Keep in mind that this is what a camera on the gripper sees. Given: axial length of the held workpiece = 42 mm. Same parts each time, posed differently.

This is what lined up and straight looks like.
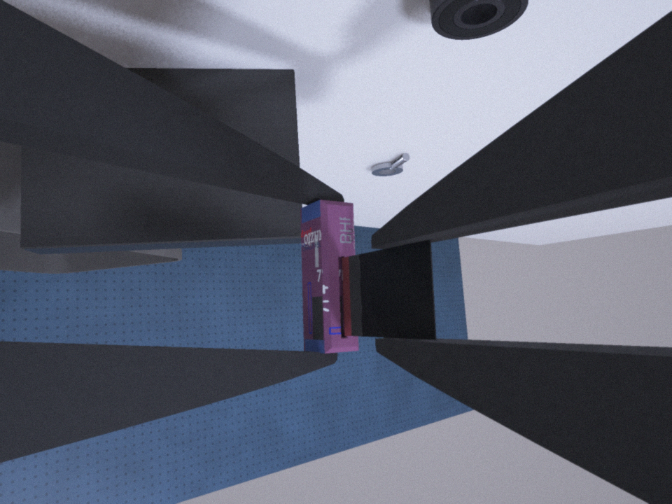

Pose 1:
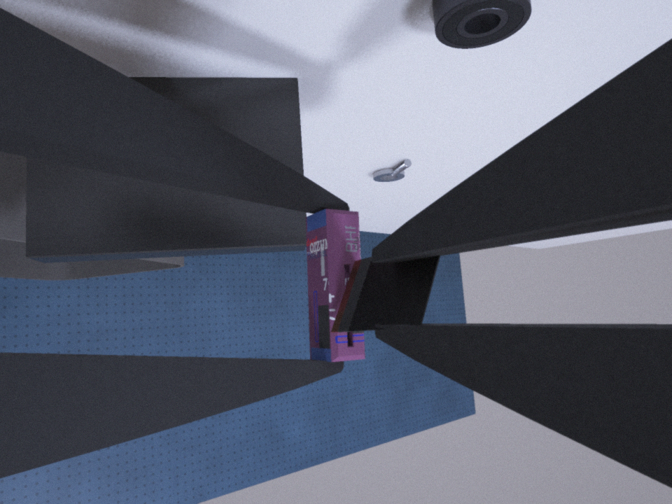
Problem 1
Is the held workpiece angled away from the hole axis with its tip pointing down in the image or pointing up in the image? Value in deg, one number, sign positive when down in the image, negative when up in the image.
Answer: 2.0
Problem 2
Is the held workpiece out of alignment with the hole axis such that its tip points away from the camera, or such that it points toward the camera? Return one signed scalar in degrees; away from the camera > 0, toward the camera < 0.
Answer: -0.4
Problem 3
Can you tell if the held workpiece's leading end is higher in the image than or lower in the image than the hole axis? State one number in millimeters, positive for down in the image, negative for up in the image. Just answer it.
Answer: -3
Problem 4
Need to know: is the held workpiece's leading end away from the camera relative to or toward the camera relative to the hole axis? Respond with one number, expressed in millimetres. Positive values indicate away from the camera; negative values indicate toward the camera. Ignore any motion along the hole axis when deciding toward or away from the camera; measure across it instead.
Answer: -2
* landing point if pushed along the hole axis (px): [342, 296]
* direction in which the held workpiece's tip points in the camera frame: [-0.51, 0.15, 0.85]

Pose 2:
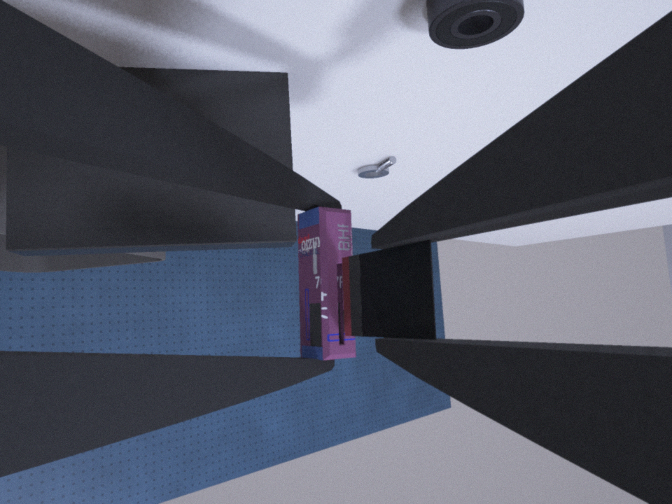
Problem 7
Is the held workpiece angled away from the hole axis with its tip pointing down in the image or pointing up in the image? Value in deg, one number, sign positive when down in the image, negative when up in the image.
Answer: 0.5
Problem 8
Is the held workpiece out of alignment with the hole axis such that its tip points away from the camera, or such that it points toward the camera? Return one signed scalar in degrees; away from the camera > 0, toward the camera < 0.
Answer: 2.7
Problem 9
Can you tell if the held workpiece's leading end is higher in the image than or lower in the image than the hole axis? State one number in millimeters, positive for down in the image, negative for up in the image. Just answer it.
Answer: -2
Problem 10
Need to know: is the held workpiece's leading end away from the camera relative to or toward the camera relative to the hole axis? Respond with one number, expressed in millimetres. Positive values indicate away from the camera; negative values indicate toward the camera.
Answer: 0
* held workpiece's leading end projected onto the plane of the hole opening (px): [340, 296]
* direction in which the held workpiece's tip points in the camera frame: [-0.50, 0.11, 0.86]

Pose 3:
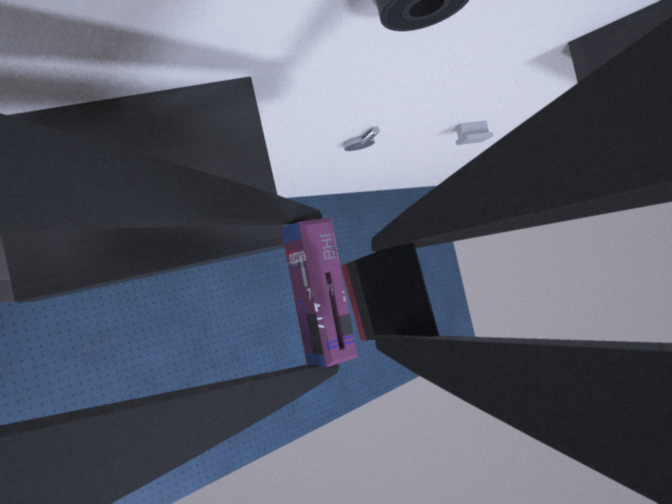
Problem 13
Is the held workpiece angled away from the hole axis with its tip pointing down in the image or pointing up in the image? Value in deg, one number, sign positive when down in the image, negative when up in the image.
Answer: 3.8
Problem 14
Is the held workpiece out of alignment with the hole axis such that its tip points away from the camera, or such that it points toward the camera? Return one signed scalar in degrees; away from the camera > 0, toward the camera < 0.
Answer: 6.7
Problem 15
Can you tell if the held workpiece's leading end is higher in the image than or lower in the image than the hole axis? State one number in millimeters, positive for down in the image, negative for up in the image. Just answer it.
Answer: -2
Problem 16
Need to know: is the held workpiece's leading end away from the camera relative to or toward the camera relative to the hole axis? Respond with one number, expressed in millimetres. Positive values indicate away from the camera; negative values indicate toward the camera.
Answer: 1
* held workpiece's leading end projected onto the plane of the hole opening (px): [337, 303]
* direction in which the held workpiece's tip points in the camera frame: [-0.40, 0.18, 0.90]

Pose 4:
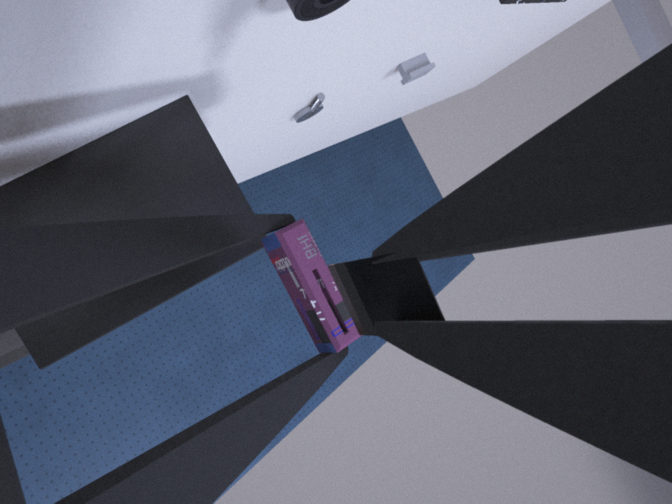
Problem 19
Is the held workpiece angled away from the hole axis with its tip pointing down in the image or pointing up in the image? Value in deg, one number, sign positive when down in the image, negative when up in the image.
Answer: -2.9
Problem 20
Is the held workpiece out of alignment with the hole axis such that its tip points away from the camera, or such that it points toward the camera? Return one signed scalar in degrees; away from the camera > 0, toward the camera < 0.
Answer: -0.8
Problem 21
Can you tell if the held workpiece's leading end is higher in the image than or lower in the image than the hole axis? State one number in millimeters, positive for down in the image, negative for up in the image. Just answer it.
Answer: 0
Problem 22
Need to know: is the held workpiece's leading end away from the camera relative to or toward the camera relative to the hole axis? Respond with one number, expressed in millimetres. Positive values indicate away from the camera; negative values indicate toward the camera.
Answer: -7
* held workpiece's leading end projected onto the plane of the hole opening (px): [313, 305]
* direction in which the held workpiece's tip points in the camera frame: [-0.50, 0.11, 0.86]

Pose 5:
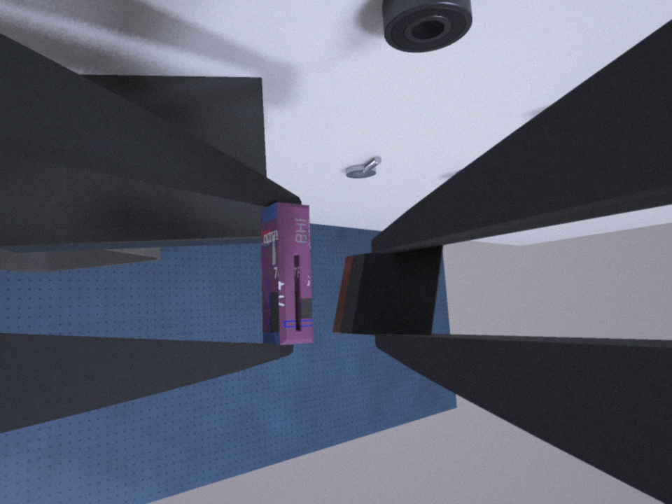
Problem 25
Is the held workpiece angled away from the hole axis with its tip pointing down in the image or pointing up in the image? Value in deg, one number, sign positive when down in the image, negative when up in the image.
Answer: -1.1
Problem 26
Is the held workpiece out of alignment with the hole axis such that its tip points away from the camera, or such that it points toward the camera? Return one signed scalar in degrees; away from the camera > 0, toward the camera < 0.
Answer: -2.8
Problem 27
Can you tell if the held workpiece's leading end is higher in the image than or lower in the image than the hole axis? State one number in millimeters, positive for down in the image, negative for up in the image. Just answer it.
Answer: 2
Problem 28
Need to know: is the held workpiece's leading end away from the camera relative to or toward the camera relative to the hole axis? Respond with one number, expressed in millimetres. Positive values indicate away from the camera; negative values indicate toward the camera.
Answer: 5
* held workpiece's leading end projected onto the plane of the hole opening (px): [311, 296]
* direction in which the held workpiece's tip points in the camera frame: [-0.56, 0.09, 0.82]

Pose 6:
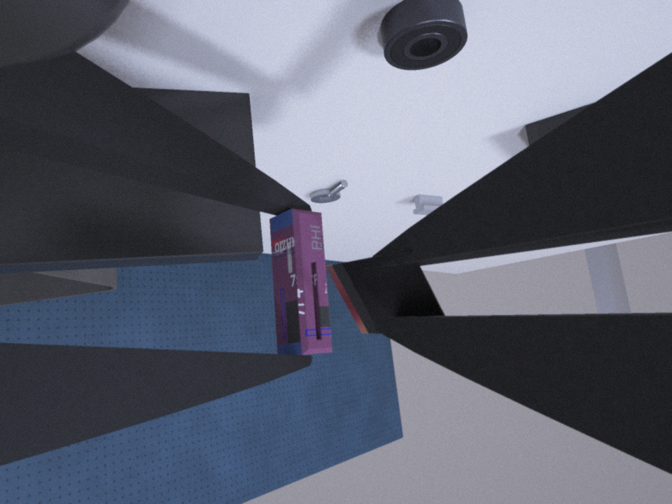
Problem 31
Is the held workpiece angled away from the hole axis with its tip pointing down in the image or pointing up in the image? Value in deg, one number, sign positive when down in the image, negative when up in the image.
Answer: -3.3
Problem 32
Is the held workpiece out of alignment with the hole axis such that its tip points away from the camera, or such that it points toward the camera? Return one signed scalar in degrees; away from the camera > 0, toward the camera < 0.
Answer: 9.9
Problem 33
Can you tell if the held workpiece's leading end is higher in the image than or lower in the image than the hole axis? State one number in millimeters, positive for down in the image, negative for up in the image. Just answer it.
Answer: 2
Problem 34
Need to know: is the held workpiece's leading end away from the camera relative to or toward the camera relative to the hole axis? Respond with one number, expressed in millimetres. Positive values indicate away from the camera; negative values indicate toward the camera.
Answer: 2
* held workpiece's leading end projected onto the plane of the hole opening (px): [321, 304]
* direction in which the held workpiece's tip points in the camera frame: [-0.50, 0.11, 0.86]

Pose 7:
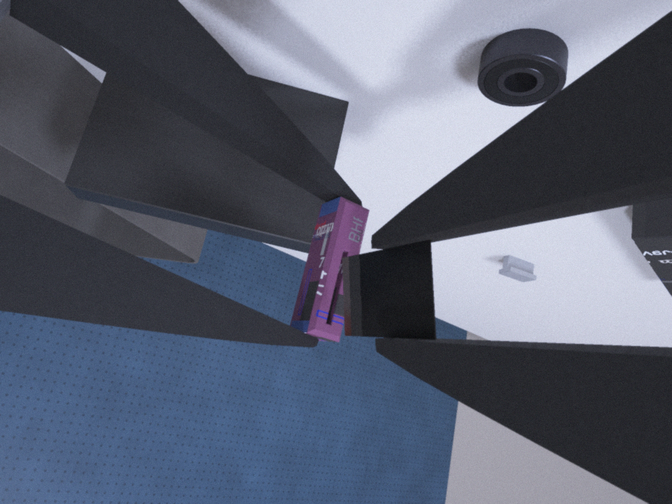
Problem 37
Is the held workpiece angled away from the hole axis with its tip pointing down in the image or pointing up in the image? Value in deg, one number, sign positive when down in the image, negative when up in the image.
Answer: 0.0
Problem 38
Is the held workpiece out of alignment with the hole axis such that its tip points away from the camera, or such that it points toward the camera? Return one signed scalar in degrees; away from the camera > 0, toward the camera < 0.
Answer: 0.0
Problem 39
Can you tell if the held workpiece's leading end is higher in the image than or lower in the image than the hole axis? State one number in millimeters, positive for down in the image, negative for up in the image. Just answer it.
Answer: 3
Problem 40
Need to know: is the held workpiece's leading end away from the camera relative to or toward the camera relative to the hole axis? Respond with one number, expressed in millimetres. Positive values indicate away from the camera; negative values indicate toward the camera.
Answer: -4
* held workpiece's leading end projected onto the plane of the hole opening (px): [329, 297]
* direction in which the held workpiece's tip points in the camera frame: [-0.50, 0.11, 0.86]
